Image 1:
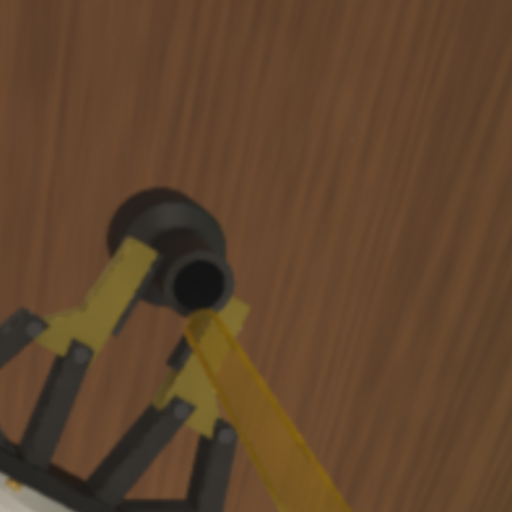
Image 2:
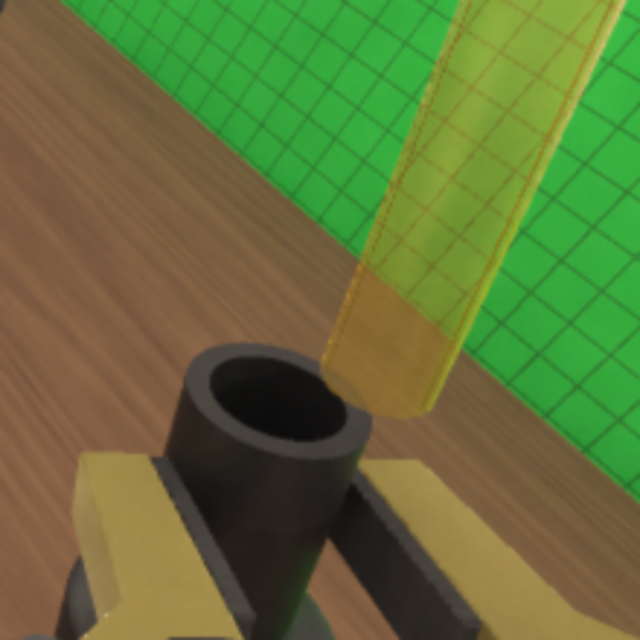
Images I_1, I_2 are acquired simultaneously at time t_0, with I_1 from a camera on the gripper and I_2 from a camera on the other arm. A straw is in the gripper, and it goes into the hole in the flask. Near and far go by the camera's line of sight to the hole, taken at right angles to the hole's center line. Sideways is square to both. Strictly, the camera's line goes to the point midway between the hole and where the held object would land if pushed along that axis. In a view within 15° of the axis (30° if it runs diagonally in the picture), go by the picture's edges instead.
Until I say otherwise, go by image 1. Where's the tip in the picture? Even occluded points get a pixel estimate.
(203, 327)
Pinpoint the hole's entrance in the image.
(199, 285)
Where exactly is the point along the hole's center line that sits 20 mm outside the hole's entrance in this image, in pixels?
(216, 305)
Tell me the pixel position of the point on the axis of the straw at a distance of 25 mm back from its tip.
(223, 360)
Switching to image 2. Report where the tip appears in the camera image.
(376, 381)
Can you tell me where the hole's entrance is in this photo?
(276, 396)
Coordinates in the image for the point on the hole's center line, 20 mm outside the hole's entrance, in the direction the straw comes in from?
(329, 243)
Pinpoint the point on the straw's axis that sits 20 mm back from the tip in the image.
(448, 213)
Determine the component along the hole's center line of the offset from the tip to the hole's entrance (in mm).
9.1
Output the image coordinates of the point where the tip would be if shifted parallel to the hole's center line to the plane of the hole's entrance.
(349, 449)
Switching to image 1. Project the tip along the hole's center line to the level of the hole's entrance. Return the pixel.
(196, 318)
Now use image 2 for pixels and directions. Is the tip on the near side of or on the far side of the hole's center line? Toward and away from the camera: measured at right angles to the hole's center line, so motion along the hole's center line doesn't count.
Near side
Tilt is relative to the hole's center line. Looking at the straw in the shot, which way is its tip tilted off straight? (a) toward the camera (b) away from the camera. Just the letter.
b
